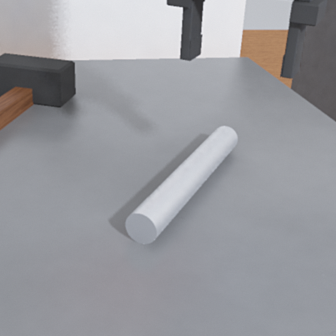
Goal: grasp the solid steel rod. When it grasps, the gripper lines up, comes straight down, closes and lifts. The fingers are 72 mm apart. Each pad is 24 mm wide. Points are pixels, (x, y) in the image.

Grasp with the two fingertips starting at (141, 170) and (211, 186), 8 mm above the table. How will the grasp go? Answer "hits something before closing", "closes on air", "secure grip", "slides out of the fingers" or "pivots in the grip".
secure grip
